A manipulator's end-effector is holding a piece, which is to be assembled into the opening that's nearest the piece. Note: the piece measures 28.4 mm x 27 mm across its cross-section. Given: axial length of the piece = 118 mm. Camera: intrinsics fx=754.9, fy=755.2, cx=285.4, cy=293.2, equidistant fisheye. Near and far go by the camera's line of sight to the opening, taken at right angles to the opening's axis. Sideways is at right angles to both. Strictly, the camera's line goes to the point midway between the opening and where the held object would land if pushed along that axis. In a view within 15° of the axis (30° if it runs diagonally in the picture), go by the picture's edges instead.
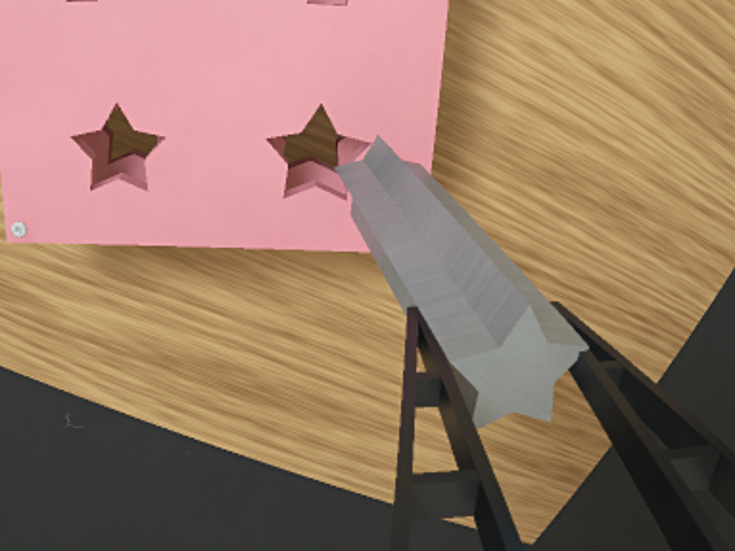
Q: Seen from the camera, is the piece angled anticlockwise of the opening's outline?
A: Yes
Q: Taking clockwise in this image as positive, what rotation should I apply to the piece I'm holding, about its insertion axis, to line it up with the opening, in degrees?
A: +4°
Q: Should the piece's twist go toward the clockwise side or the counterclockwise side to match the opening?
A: clockwise
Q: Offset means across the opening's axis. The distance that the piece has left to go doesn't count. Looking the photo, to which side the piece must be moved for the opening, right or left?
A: Left
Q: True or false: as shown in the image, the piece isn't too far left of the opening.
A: True
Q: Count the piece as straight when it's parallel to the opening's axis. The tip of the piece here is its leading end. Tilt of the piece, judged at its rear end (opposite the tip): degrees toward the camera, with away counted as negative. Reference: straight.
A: -2°
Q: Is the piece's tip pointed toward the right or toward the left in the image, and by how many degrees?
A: Toward the left, 5°
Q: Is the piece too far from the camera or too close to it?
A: Too far from the camera, by 9.8 mm.
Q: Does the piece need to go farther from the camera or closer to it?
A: Closer to the camera, by 9.8 mm.
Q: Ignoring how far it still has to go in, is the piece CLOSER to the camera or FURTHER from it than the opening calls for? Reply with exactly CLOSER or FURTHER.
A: FURTHER
